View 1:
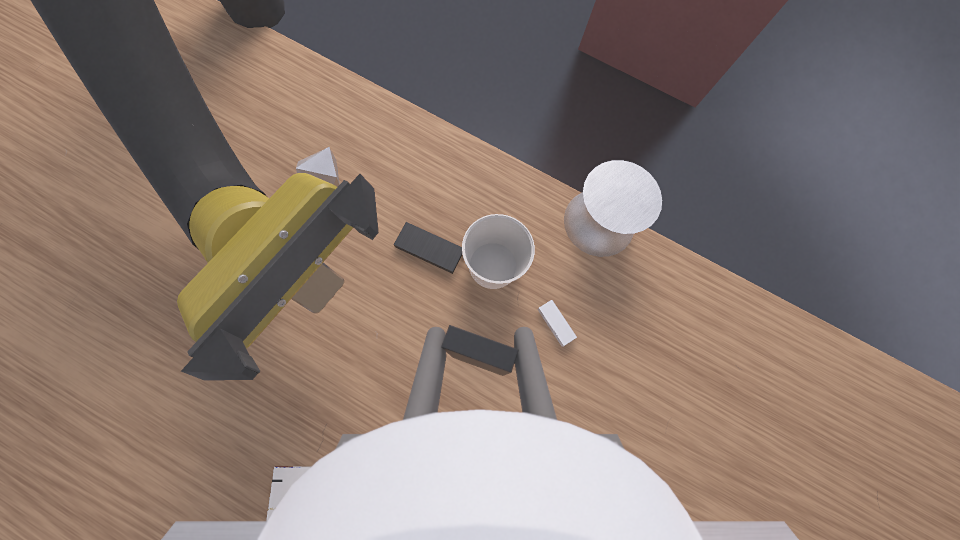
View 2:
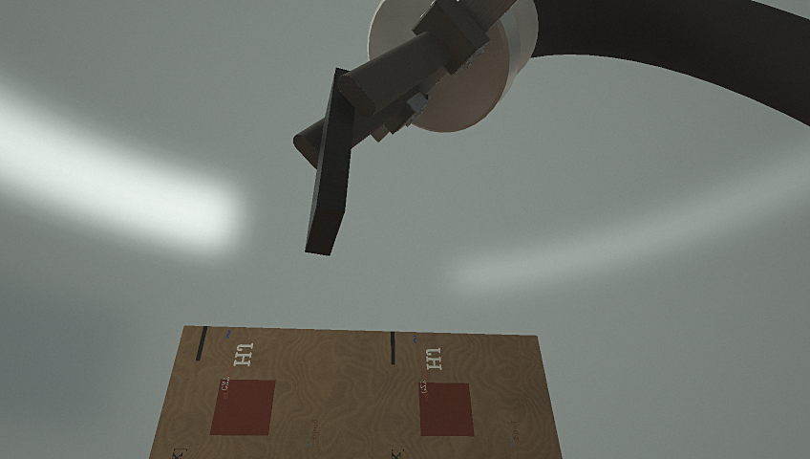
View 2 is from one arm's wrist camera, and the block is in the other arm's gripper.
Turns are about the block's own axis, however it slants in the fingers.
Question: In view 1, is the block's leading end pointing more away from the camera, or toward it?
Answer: away
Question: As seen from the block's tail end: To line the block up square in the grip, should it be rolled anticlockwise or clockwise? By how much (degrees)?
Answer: anticlockwise, 19.6°
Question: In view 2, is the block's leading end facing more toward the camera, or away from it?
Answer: toward
